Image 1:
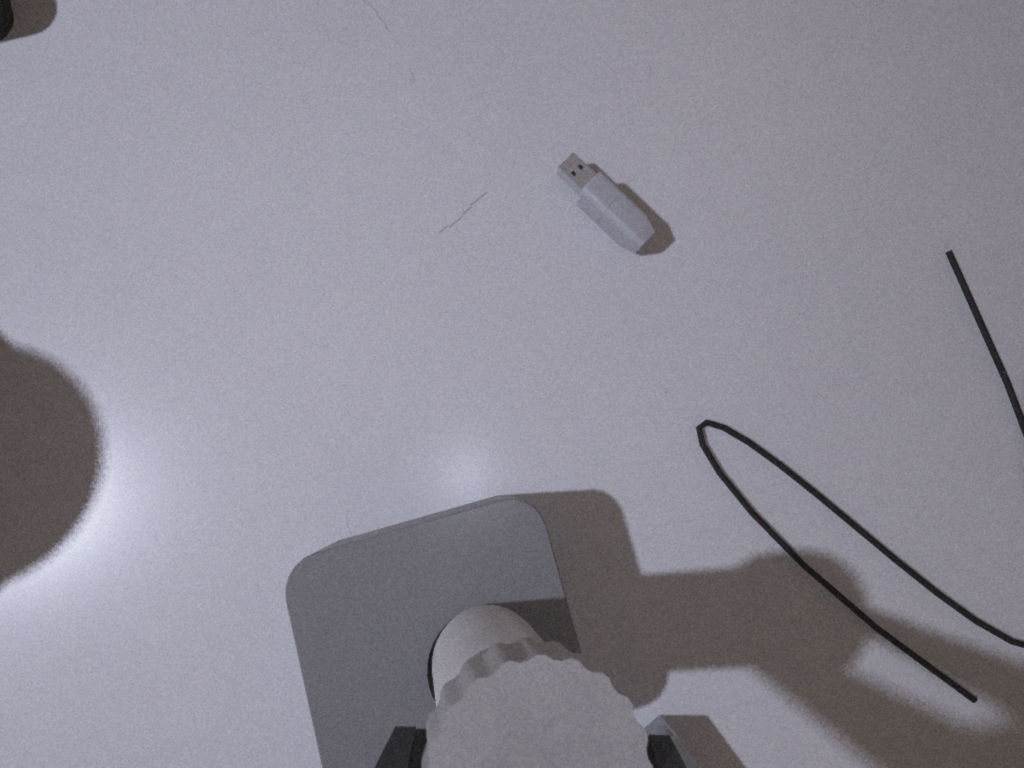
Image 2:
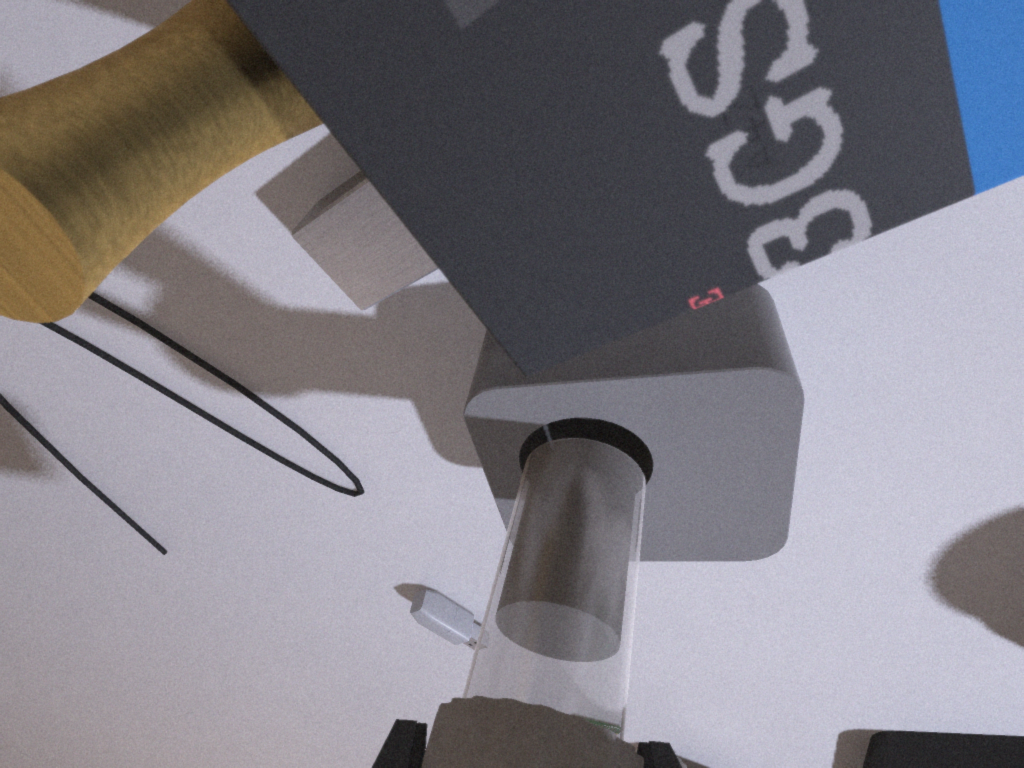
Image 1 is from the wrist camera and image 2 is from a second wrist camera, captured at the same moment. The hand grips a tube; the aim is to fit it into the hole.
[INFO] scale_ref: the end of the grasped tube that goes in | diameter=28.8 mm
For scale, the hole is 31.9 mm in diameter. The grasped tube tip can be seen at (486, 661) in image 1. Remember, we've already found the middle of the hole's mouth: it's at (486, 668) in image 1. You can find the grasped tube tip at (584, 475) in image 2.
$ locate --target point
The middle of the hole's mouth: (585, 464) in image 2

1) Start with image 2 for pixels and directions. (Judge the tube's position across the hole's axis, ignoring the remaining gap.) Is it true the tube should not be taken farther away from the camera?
Yes
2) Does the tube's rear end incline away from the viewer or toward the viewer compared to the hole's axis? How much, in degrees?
Away, 1.9°
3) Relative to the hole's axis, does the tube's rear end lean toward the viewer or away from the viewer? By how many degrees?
Away, 1.9°
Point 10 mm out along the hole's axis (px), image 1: (488, 680)
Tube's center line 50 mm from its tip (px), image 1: (518, 731)
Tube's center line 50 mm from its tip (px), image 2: (545, 692)
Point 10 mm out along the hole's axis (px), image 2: (582, 498)
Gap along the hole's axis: 1.4 mm
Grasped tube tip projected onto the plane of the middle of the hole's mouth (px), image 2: (584, 471)
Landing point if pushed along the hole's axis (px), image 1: (486, 659)
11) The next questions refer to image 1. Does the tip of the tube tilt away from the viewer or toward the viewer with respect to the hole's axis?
Away
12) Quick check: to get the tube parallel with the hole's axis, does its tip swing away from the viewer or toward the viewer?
Toward
